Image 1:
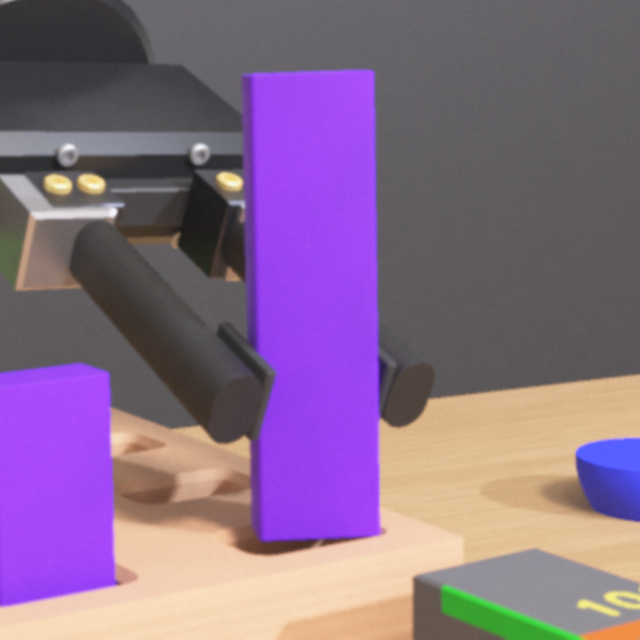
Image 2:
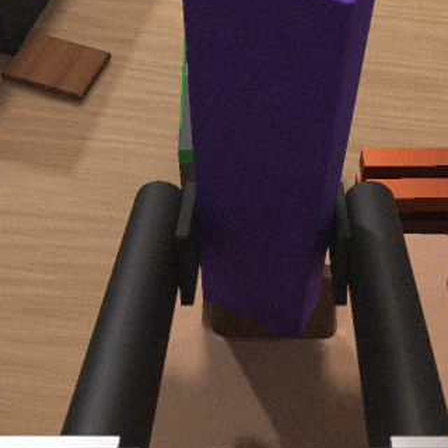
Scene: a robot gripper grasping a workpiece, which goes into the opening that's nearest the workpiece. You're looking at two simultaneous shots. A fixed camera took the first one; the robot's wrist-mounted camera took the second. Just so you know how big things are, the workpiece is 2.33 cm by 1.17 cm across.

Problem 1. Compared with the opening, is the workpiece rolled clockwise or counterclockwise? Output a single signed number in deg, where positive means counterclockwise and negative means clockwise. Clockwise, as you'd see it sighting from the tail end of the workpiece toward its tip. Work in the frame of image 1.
-24
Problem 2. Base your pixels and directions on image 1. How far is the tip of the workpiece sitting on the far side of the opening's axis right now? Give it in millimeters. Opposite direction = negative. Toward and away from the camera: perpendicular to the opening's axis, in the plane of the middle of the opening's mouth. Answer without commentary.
1.4
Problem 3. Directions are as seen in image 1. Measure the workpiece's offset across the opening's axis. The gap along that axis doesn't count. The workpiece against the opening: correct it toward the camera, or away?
toward the camera
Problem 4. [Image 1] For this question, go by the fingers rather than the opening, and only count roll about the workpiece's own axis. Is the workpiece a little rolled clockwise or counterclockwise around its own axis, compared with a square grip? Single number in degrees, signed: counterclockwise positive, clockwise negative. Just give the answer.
-24
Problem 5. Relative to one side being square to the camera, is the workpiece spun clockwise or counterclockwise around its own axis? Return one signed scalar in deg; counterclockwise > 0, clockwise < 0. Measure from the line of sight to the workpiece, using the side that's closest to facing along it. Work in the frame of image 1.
10
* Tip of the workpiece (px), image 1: (314,530)
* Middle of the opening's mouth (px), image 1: (299,533)
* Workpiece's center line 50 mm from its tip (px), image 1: (310,273)
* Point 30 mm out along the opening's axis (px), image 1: (296,379)
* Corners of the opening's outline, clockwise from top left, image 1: (216,534), (334,513), (382,532), (261,554)
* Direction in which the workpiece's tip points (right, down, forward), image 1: [0.03, 0.99, 0.10]
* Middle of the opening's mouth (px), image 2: (275,301)
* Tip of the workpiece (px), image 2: (260,298)
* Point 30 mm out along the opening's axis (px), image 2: (282,222)
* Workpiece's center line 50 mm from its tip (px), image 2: (269,150)
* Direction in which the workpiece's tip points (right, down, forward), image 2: [-0.05, 0.57, 0.82]
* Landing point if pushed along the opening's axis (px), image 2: (260,298)
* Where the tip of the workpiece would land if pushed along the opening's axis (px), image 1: (314,531)
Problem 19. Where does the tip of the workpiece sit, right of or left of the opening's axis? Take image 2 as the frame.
Left
